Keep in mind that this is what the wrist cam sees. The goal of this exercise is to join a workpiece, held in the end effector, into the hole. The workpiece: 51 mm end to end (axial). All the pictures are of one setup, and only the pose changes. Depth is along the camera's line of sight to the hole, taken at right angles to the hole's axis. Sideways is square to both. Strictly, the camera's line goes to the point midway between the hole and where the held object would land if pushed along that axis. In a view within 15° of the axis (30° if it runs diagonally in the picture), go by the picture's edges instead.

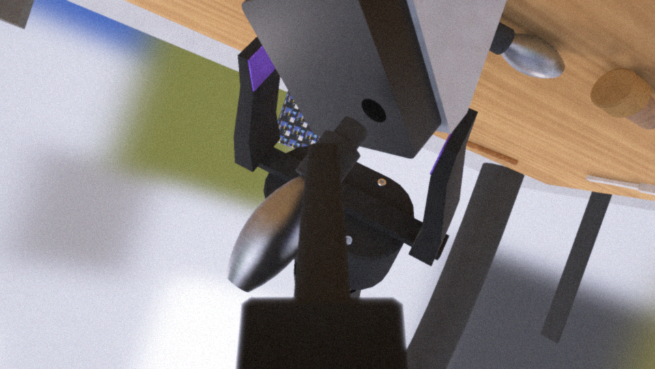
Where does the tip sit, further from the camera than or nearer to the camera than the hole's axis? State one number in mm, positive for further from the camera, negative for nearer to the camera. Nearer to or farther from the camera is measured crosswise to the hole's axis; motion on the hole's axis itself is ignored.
-3
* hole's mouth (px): (373, 110)
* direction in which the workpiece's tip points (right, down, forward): [0.60, -0.80, 0.11]

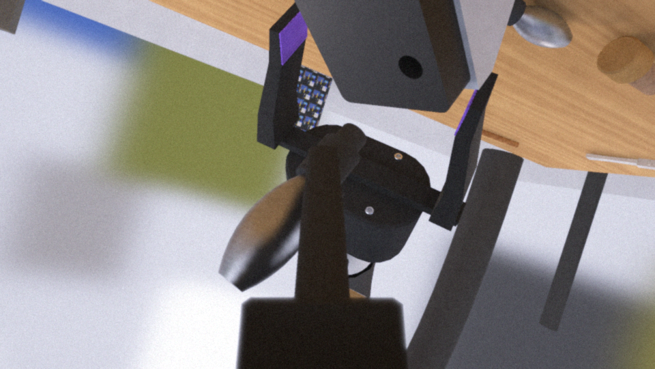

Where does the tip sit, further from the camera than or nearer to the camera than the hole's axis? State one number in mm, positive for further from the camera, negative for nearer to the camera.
0

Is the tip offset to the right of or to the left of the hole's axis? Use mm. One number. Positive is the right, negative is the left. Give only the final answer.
0
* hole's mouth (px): (410, 67)
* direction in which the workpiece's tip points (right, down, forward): [0.59, -0.72, 0.36]

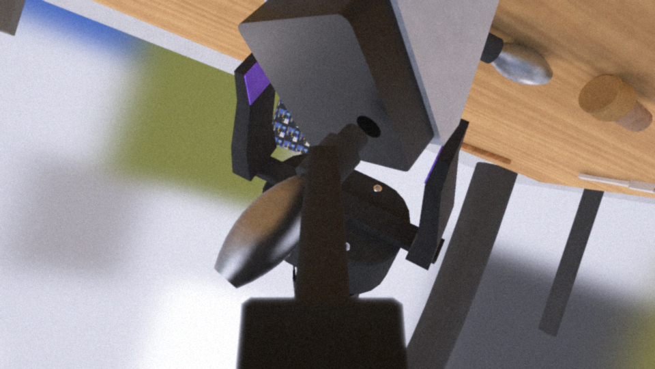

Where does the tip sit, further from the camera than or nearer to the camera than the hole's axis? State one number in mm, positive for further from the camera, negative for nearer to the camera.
-4
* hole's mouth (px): (368, 126)
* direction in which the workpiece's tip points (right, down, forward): [0.63, -0.71, 0.32]

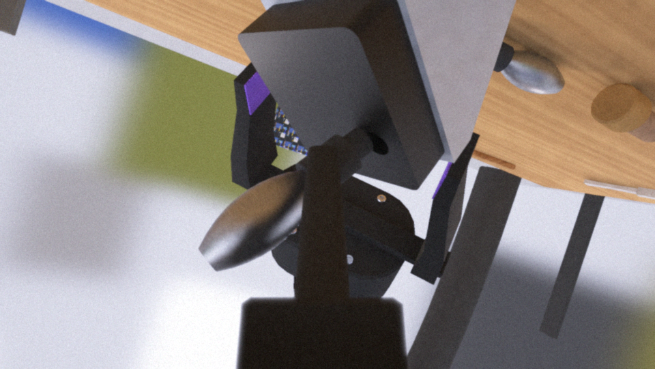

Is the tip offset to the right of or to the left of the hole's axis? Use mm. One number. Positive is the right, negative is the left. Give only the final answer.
-3
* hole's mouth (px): (375, 143)
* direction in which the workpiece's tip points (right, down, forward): [0.76, -0.60, 0.26]

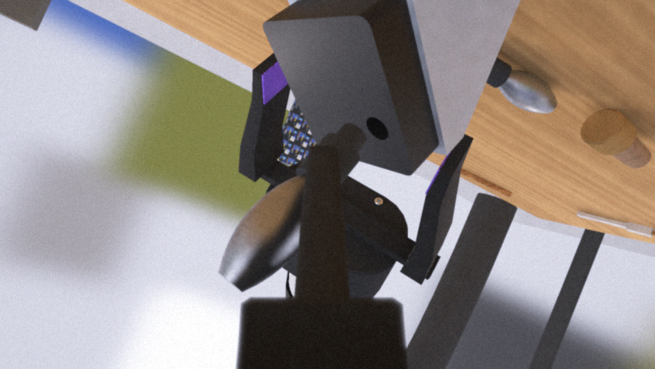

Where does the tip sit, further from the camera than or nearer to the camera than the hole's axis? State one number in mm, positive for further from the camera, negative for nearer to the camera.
-6

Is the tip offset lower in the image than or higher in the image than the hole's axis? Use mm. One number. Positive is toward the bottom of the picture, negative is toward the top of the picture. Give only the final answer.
-3
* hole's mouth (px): (377, 128)
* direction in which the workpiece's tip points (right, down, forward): [0.59, -0.72, 0.36]

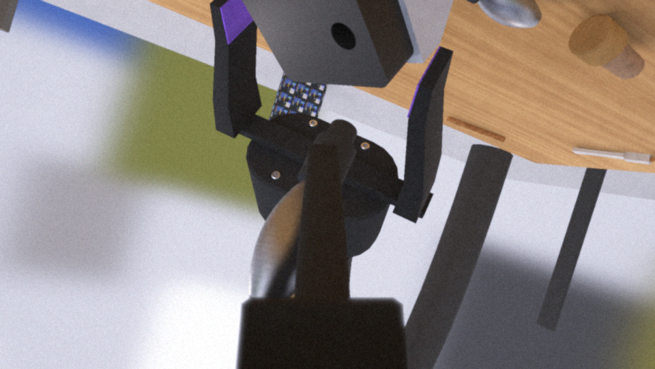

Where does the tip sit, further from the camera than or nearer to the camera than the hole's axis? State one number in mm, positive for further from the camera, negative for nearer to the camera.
6

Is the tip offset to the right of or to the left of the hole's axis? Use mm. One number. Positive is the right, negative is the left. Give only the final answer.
17
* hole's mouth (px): (343, 36)
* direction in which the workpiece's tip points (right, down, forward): [0.38, -0.83, 0.41]
